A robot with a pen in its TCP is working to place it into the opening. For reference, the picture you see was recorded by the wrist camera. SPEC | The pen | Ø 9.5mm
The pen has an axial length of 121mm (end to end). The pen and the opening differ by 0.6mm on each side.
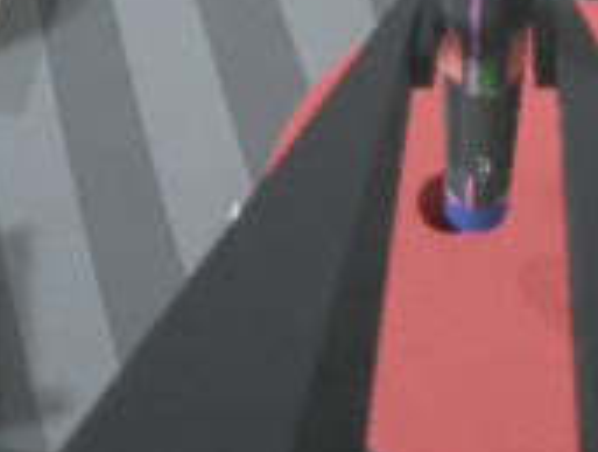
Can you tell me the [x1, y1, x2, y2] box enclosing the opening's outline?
[418, 171, 485, 232]
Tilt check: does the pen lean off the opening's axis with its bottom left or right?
Left
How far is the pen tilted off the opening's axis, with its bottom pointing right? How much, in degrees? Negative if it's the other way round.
-3
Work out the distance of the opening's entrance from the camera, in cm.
19.4 cm
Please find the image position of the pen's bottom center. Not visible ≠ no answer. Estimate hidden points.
[476, 206]
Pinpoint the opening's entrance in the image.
[452, 201]
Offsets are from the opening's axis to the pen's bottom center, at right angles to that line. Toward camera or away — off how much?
4.7 mm toward the camera.
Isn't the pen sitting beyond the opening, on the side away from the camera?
No
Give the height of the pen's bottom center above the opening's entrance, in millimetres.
8.6 mm
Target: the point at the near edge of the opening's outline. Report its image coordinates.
[457, 232]
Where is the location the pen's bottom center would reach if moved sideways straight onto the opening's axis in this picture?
[448, 181]
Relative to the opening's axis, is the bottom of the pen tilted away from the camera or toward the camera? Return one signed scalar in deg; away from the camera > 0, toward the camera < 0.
3
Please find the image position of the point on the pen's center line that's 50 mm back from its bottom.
[483, 67]
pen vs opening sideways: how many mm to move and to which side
3.6 mm, left
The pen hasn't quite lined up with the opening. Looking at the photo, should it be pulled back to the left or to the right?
It should be pulled back to the left.
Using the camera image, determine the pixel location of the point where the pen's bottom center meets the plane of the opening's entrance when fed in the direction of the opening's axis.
[479, 225]
